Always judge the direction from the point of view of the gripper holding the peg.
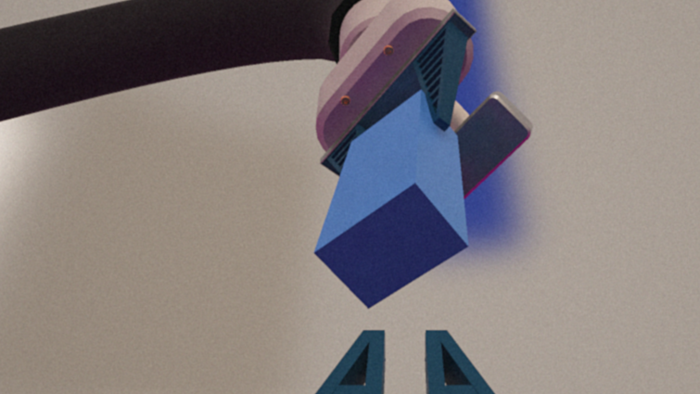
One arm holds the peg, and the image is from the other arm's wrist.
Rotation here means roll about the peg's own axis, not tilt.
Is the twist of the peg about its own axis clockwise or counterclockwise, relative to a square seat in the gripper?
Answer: Counterclockwise

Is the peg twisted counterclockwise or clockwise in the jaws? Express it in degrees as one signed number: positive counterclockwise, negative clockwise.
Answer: 11
